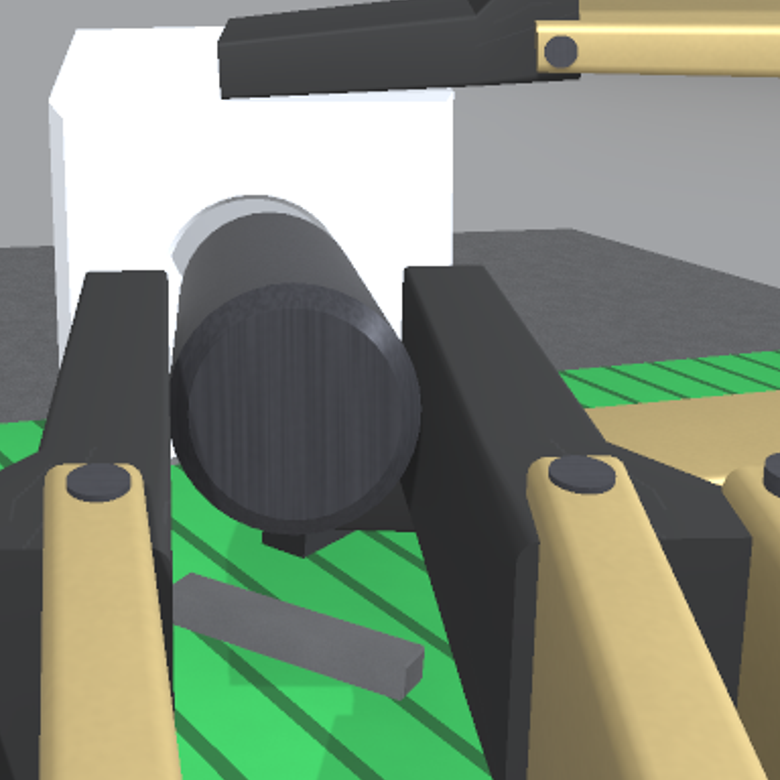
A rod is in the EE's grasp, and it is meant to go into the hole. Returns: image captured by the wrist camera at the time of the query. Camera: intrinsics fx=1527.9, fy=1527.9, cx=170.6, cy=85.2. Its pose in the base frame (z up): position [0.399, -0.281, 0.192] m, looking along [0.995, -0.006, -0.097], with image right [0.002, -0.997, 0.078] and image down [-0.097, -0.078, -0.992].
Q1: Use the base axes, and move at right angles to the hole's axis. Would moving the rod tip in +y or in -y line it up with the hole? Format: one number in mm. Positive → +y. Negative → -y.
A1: 0.5
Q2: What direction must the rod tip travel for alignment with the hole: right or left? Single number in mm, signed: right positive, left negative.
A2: -1.7
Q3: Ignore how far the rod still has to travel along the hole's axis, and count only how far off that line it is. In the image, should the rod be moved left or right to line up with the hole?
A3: Left
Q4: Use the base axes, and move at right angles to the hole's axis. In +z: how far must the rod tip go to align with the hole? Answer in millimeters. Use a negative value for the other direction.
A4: -5.1
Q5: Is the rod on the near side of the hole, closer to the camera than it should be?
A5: Yes
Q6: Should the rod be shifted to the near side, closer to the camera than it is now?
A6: No
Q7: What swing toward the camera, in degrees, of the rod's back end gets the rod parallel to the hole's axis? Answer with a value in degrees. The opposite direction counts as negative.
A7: -10
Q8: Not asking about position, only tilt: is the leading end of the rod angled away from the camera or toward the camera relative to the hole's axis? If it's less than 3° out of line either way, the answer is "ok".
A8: away
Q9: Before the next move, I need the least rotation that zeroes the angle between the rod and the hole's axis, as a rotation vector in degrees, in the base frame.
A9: [0, -9, 2]
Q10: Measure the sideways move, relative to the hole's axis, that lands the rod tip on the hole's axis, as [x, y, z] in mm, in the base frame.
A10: [0.5, 0.5, -5.1]
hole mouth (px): x=253, y=284
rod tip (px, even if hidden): x=268, y=299
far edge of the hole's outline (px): x=267, y=364
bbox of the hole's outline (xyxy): [167, 201, 339, 365]
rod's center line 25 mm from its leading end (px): x=277, y=336
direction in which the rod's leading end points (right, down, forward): [0.02, -0.03, 1.00]
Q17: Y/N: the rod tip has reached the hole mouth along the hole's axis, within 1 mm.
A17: no
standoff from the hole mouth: 21.3 mm
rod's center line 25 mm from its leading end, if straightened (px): x=281, y=371
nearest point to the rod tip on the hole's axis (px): x=261, y=336
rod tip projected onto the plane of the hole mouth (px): x=259, y=250
